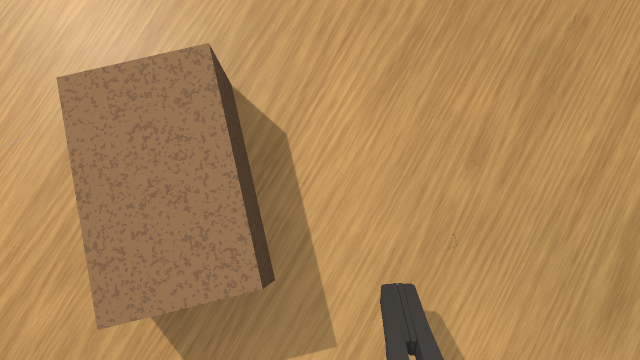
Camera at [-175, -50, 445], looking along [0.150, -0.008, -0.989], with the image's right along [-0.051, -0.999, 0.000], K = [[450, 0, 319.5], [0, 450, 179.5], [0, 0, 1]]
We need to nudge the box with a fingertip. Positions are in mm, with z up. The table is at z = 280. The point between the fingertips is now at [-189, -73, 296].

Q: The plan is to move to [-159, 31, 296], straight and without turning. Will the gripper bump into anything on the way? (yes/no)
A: yes

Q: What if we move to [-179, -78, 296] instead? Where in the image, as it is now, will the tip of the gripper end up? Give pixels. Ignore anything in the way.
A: [406, 255]
